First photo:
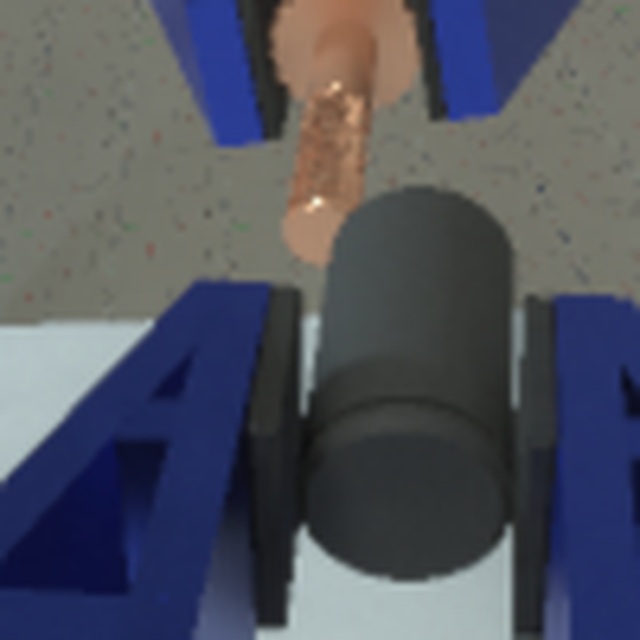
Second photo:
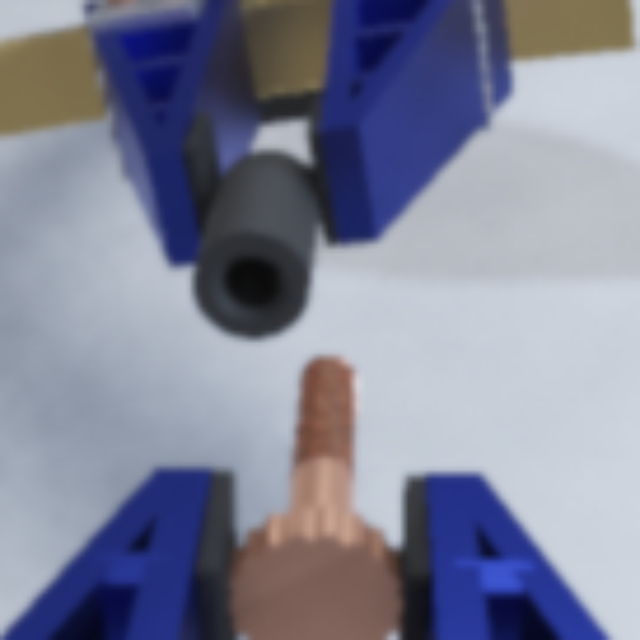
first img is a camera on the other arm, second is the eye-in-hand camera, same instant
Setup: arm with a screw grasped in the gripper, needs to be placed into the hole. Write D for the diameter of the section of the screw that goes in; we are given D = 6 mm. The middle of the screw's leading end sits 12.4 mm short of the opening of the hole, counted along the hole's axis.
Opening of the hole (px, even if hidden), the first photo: (422,266)
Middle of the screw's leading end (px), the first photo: (321,235)
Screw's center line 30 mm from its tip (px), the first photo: (344,62)
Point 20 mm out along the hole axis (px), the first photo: (432,130)
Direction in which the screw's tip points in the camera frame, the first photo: [0.00, 0.56, -0.83]
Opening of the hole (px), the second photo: (250,287)
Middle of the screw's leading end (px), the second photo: (328,377)
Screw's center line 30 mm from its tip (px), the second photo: (318,554)
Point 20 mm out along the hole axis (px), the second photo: (231,378)
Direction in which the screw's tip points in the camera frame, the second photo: [0.00, -0.56, 0.83]
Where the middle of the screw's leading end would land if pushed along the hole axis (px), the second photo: (333,322)
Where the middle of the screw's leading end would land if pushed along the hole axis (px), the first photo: (306,326)
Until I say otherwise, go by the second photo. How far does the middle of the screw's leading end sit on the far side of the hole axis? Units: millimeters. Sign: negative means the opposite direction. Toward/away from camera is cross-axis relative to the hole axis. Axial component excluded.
2.8
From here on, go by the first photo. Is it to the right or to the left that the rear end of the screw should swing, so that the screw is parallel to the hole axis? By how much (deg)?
Right, 0.9°
